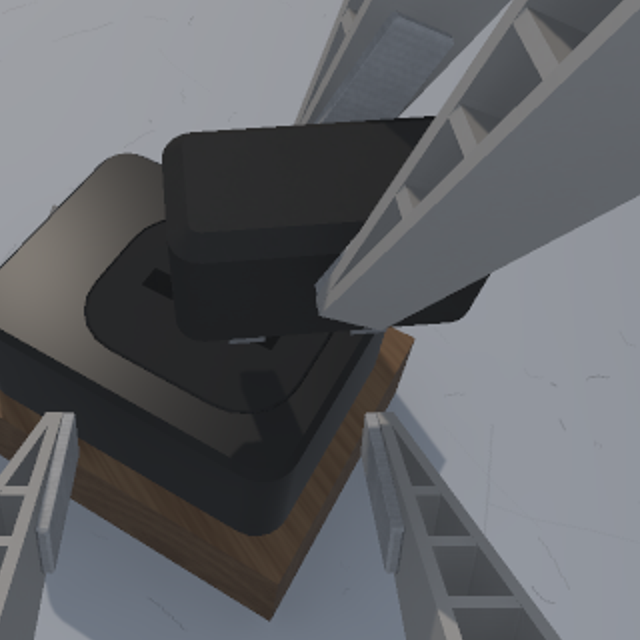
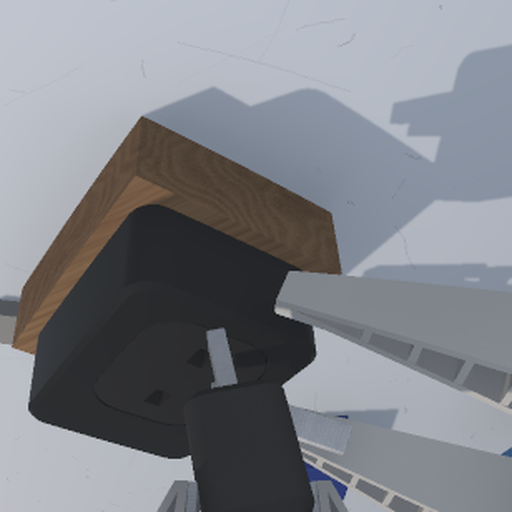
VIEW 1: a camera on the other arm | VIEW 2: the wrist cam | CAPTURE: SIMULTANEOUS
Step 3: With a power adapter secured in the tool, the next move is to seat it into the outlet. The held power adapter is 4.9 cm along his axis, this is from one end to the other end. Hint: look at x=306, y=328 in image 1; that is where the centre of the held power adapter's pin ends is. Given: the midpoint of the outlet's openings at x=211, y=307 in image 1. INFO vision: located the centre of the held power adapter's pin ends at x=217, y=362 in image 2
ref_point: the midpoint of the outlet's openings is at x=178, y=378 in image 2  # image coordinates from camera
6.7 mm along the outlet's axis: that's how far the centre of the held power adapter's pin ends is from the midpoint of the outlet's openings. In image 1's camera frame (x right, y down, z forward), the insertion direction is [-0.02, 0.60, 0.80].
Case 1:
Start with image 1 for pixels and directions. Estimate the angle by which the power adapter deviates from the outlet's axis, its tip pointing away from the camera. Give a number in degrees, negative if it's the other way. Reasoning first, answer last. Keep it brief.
Tip at x=306, y=328
30 mm back along its center line: x=324, y=246
If it were straight, that would be at x=325, y=219
The difference has a component of 25.2 px nearer to the camera
At about 5.01 px/mm, that's 25.2 / 5.01 = 5.0 mm
Its tail end leans asin(5.0 / 30) = 10° that way, so its tip points further from the camera
Answer: 10

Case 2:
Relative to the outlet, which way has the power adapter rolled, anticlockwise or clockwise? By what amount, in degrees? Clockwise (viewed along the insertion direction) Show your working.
Across its tip, its midline runs from x=228, y=334 to x=383, y=323
Matched to the outlet, that would run from x=239, y=292 to x=376, y=366
So it's rolled about 36° anticlockwise
Answer: 36° anticlockwise

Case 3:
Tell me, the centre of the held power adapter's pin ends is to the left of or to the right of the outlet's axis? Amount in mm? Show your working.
Tip at x=306, y=328, outlet at x=211, y=307
Gap along the axis ≈ 6.7 mm
Pushed straight in, it lands at x=302, y=349
Its miss has a component of 94.8 px to the right
Scale that way ≈ 5.26 px/mm
Offset = 94.8 / 5.26 = 18.0 mm
Answer: 18.0 mm right

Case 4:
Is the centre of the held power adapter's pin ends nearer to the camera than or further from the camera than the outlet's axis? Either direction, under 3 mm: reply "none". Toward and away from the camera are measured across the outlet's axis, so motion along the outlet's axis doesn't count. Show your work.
Image 1: tip at x=306, y=328, outlet at x=211, y=307
Image 2: tip at x=217, y=362, outlet at x=178, y=378
Let g be the gap along the axis, d the offset away from image 1's camera, and s the offset to the right in image 1
s ≈ 18.0 mm
In image 1 it looks -3.6 mm out along the axis: 0.58 g + 0.81 d - 0.08 s = -3.6
In image 2 it looks -3.9 mm out along the axis: 0.83 g - 0.05 d - 0.55 s = -3.9
Solving: g = 6.8 mm, d = -7.5 mm
Answer: nearer
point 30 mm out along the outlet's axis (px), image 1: x=212, y=202
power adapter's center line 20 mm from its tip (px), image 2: x=234, y=435
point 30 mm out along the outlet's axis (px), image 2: x=178, y=482
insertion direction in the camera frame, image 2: [-0.05, -0.83, 0.56]
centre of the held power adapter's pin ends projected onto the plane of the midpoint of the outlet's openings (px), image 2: x=216, y=340
